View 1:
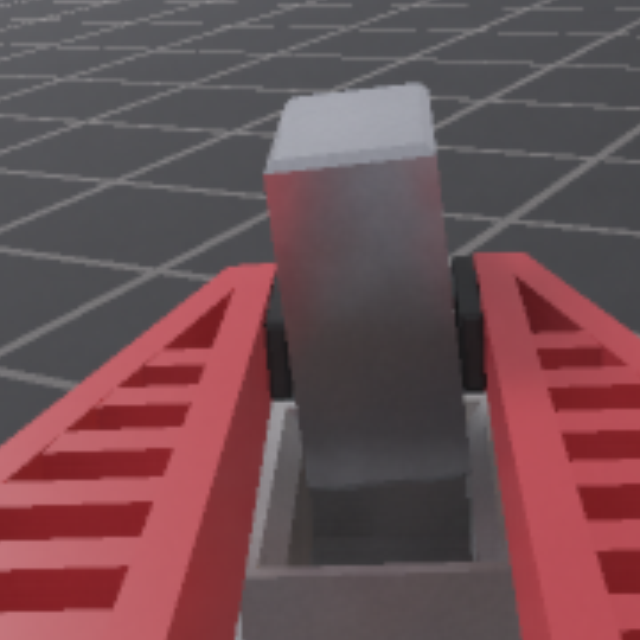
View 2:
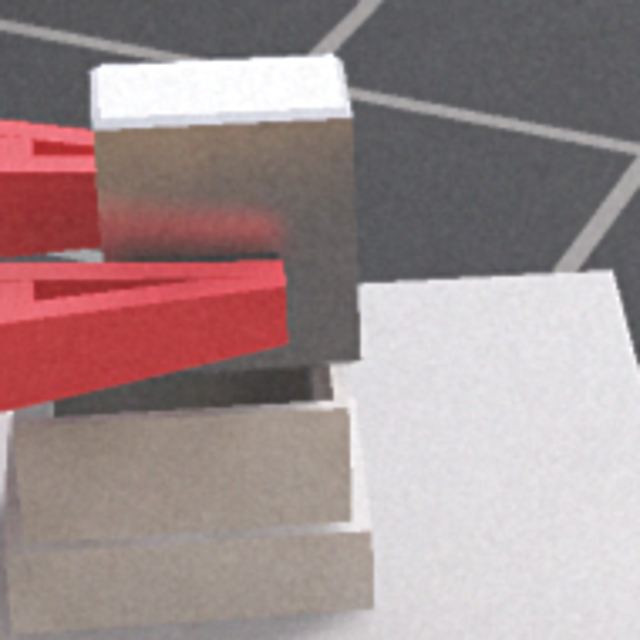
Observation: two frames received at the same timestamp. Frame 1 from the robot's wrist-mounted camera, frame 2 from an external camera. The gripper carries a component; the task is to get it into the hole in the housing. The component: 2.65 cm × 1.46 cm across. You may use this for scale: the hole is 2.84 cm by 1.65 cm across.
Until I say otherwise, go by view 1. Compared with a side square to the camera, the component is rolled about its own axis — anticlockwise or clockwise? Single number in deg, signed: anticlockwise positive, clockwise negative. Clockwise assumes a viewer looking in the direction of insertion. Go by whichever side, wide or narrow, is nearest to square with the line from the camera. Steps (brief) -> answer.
Across its leading end, its midline runs from [325, 431] to [456, 419]
Square to the camera, that would run from [325, 433] to [456, 418]
So it's rolled about 3° clockwise
=> -3
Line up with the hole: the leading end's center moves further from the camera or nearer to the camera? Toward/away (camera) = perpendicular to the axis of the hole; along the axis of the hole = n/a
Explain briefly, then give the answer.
View 1: leading end at [390, 425], hole at [381, 474]
View 2: leading end at [234, 343], hole at [178, 358]
Let g be the gap along the axis, d the offset away from view 1's camera, and s the offset to the right in view 1
s ≈ 1.2 mm
In view 1 it looks 4.6 mm out along the axis: 0.89 g + 0.45 d = 4.6
In view 2 it looks 6.1 mm across the axis (right is positive): 1.0 d + 0.04 s = 6.1
Solving: g = 2.1 mm, d = 6.1 mm
=> Nearer
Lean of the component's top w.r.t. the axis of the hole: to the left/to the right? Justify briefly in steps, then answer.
Leading end at [390, 425]
30 mm back along its center line: [353, 127]
If it were straight, that would be at [371, 125]
The difference has a component of 18.9 px to the left
At about 10.84 px/mm, that's 18.9 / 10.84 = 1.7 mm
Its top leans asin(1.7 / 30) = 3° that way, so its leading end points to the right
=> Left
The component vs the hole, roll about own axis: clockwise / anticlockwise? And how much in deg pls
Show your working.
Across its leading end, its midline runs from [325, 431] to [456, 419]
Matched to the hole, that would run from [325, 431] to [456, 419]
So it's rolled about 0°
=> 0°
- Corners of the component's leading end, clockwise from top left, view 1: [330, 381], [451, 369], [462, 478], [320, 491]
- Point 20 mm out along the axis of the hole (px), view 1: [368, 272]
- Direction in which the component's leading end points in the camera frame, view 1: [0.13, 0.96, 0.23]
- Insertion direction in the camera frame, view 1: [0.08, 0.97, 0.24]
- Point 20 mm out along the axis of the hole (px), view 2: [168, 200]
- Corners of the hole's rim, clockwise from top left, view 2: [46, 326], [304, 312], [314, 391], [46, 407]
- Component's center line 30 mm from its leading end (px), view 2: [219, 93]
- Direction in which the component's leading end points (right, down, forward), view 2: [-0.05, 0.86, 0.50]
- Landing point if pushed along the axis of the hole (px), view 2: [235, 360]
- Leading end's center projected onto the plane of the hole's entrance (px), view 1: [392, 446]
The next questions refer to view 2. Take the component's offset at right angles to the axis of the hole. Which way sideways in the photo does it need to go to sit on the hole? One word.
left
